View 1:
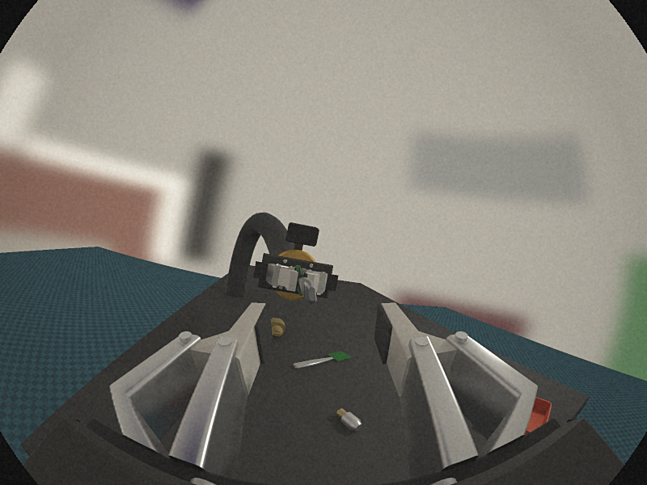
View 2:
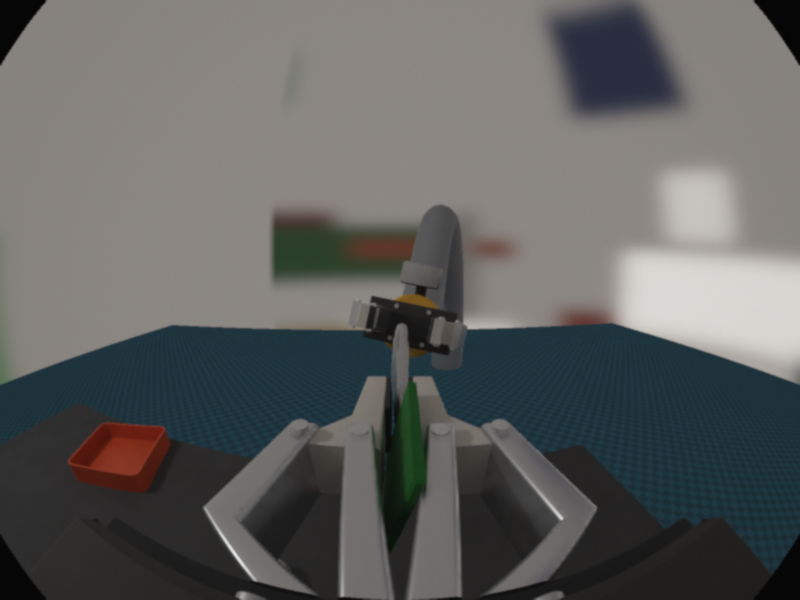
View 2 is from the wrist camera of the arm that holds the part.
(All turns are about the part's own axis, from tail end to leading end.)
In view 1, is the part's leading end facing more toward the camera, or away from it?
toward

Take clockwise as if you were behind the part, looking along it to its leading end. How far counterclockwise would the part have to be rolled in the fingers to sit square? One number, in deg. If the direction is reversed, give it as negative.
+14

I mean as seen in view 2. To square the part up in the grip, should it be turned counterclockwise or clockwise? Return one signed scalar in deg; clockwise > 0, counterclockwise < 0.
-14
